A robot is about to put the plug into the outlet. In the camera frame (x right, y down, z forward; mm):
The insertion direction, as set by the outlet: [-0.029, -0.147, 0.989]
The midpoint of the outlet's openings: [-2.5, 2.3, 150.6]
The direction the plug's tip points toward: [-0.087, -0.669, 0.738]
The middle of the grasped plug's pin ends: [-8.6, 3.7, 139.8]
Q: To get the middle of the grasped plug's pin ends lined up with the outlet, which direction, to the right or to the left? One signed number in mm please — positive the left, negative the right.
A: -6
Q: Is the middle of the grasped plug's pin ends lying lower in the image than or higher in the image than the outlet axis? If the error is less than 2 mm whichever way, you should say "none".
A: none
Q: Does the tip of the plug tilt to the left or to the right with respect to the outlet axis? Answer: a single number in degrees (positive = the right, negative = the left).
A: -4
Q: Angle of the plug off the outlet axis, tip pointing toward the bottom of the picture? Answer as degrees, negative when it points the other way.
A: -34
